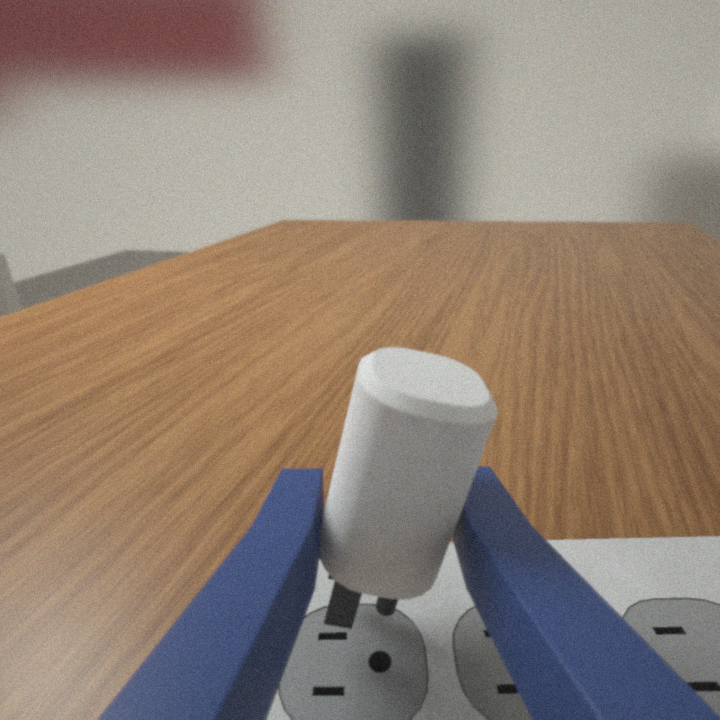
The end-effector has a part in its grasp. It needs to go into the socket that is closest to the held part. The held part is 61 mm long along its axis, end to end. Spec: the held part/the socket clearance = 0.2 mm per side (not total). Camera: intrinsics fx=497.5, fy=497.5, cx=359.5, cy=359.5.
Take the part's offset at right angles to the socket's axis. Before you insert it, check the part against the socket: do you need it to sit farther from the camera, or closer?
Closer

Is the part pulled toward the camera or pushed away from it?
pushed

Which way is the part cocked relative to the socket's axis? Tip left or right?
Left

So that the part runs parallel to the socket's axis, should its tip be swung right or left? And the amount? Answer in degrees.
Right, 15°

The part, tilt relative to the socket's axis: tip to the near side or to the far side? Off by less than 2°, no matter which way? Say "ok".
ok

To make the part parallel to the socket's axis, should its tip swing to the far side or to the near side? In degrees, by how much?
0°

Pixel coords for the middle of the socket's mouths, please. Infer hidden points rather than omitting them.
[353, 661]

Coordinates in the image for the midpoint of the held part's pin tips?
[360, 604]

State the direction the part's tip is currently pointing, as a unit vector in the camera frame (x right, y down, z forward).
[-0.21, 0.90, 0.38]

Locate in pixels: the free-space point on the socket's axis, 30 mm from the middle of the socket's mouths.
[345, 561]

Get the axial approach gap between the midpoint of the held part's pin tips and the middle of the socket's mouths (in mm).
5.8 mm

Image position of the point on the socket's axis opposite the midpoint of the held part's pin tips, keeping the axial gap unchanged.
[352, 644]

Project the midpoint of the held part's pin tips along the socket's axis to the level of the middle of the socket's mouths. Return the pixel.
[361, 621]

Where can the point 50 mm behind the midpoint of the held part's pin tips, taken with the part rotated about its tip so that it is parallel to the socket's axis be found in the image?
[348, 422]
